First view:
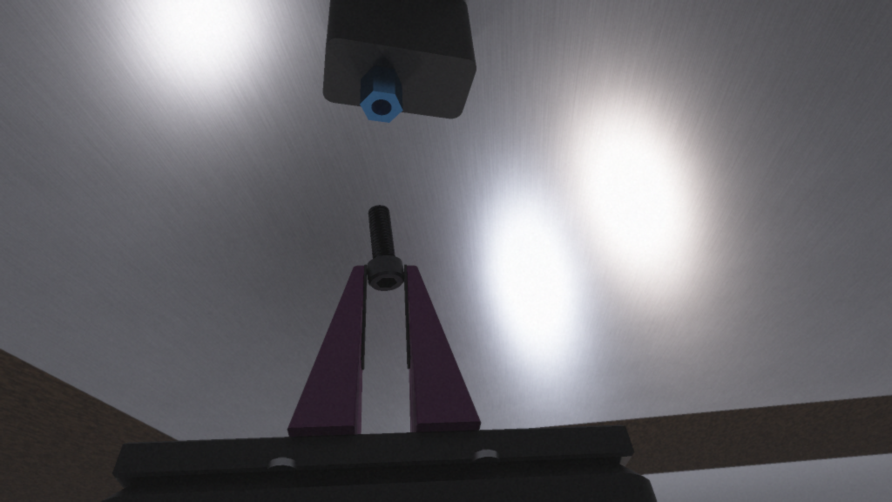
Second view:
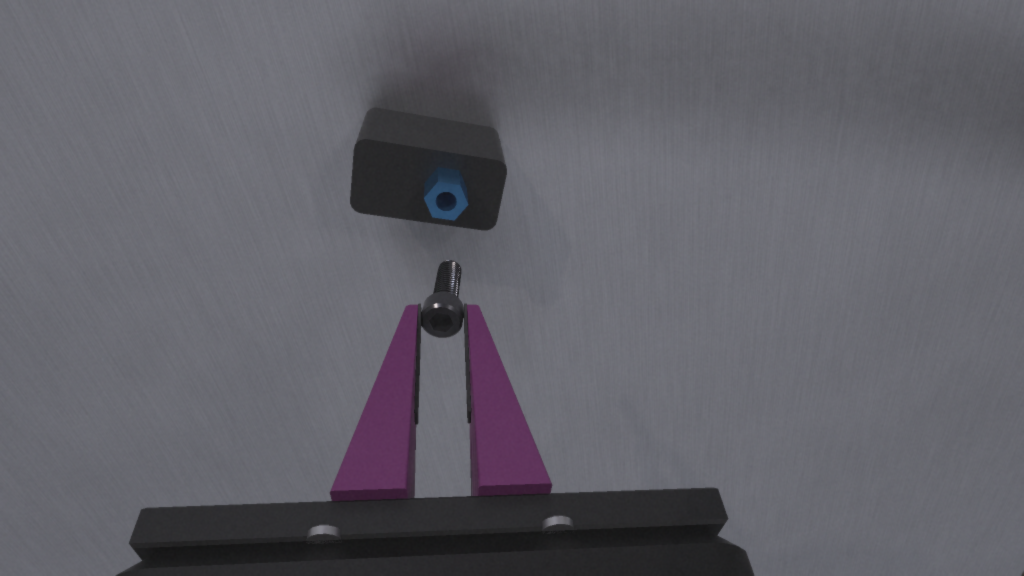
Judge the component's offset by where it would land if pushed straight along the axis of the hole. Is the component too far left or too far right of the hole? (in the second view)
right
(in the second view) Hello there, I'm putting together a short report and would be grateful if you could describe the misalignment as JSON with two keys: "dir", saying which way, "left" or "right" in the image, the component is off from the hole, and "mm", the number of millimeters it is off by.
{"dir": "right", "mm": 0.7}
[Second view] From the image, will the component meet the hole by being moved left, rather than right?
Yes
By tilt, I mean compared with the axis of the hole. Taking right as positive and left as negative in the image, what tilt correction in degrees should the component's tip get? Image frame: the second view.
-5°
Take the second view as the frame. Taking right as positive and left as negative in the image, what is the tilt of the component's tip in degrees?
5°
